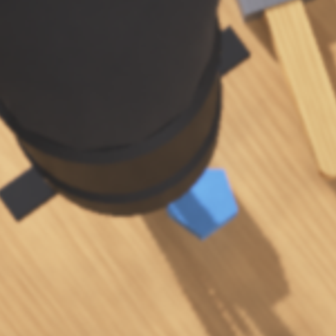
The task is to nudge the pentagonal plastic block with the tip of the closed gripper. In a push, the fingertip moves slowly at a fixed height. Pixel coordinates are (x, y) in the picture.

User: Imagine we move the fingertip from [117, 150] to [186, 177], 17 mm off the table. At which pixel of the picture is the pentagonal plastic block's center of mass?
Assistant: [202, 202]

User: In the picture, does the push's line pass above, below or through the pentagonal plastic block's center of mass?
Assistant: Above it

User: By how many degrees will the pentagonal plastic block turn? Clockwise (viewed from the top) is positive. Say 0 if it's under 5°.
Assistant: 19
